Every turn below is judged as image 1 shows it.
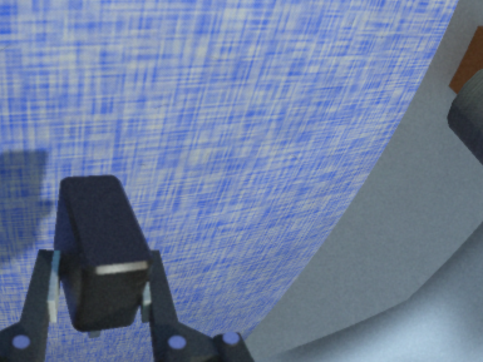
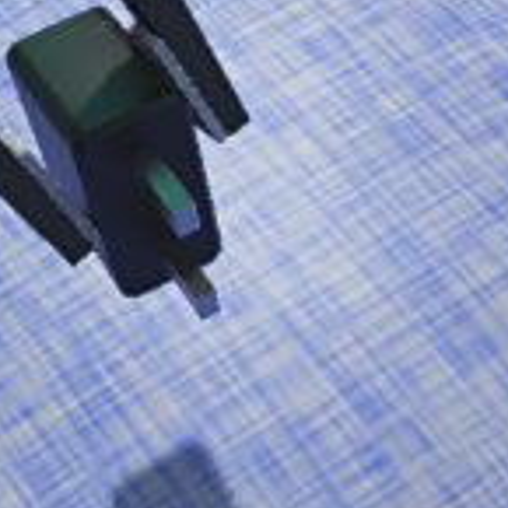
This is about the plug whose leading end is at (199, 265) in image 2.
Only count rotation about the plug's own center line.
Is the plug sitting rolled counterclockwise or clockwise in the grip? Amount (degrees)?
counterclockwise, 13.8°
